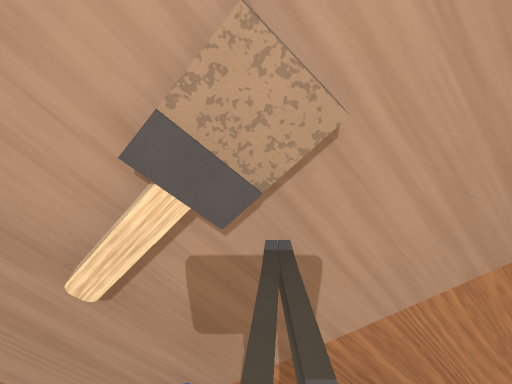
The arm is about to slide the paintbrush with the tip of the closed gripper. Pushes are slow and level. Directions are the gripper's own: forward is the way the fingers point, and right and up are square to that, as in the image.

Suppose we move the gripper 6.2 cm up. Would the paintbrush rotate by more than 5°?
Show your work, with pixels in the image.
The push goes from [277, 249] to [283, 127].
In the image, it goes mostly up.
The center of mass is at [187, 177].
The push's line passes right of the center of mass.
Pushing up, right of the center of mass, turns it counterclockwise.
Answer: Yes.

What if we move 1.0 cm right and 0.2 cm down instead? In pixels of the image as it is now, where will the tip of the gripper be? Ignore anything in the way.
[298, 252]
